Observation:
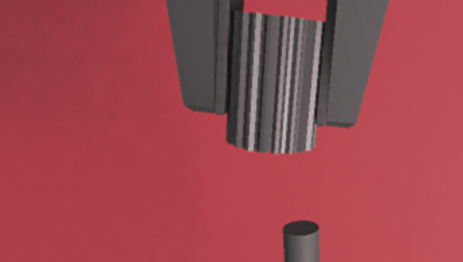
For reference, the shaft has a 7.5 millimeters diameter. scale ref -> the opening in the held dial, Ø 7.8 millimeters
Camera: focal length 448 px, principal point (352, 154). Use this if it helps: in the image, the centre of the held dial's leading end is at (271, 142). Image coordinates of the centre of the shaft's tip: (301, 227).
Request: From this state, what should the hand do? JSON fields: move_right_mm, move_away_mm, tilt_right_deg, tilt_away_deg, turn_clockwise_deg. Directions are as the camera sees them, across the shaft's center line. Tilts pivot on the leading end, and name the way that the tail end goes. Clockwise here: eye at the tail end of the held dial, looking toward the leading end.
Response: {"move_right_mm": 5.1, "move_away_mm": 1.1, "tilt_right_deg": -7, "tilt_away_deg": -1, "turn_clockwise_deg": 0}
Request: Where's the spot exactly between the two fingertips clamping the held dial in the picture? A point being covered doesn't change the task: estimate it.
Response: (274, 115)
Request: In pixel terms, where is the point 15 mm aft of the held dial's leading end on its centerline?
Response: (276, 62)
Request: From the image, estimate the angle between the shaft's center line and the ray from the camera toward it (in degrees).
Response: 65
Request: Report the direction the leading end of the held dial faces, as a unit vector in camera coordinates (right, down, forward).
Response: [-0.11, 0.96, 0.25]
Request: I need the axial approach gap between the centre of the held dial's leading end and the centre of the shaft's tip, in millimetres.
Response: 18.6
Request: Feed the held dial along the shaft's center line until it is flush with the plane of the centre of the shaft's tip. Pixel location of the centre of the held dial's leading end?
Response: (275, 231)
